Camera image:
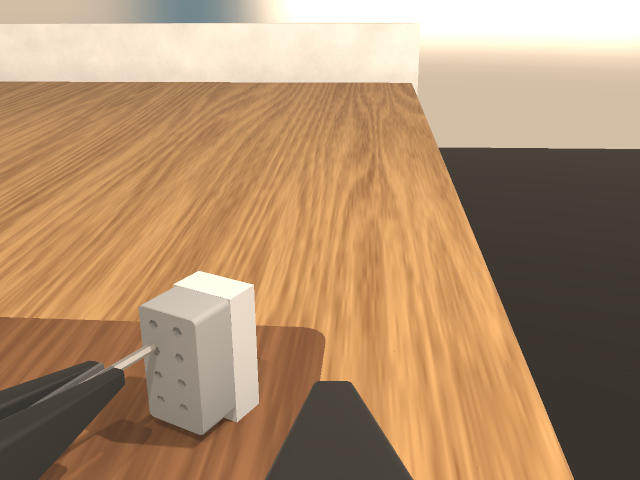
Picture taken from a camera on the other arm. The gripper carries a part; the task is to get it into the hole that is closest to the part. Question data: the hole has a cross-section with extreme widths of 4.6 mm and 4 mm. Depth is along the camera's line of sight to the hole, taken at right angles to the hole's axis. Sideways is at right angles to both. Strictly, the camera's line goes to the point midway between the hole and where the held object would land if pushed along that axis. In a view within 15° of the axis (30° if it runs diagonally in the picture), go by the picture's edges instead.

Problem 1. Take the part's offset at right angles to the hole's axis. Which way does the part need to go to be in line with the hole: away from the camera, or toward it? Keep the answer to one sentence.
It needs to go away from the camera.
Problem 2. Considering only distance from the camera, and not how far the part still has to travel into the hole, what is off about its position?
It is too close to the camera
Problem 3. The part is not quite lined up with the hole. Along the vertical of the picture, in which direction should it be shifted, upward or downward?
Downward
